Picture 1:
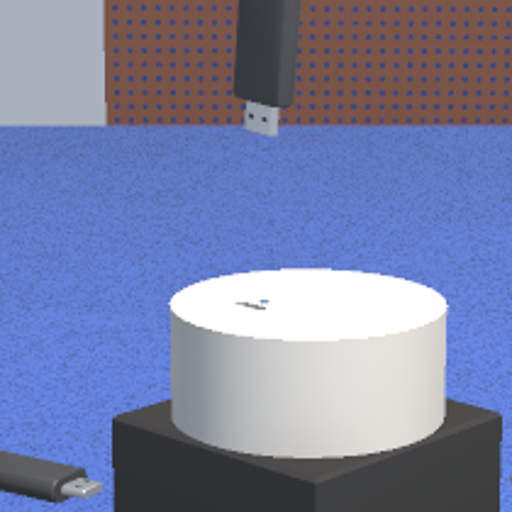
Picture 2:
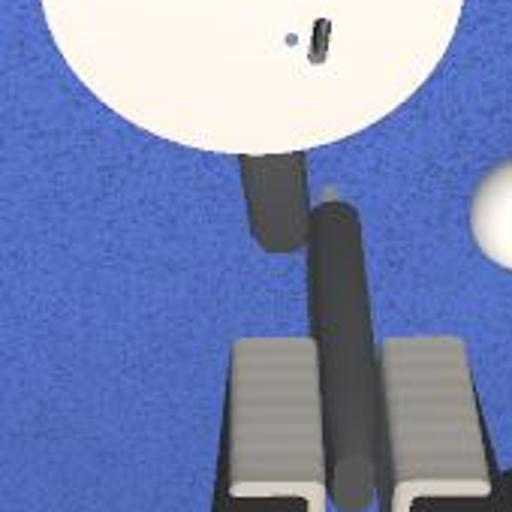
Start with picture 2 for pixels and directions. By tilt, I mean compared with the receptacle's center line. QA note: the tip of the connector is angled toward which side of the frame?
Left
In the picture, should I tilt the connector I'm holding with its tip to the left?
No
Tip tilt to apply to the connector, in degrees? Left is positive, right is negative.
-2°
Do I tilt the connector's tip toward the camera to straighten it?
Yes.
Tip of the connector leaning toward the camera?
No
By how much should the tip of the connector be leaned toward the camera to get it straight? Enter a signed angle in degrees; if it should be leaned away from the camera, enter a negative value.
6°
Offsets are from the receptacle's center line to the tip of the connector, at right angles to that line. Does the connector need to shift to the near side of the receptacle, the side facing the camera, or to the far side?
far
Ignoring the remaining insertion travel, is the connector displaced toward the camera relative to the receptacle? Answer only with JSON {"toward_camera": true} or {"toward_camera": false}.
{"toward_camera": true}
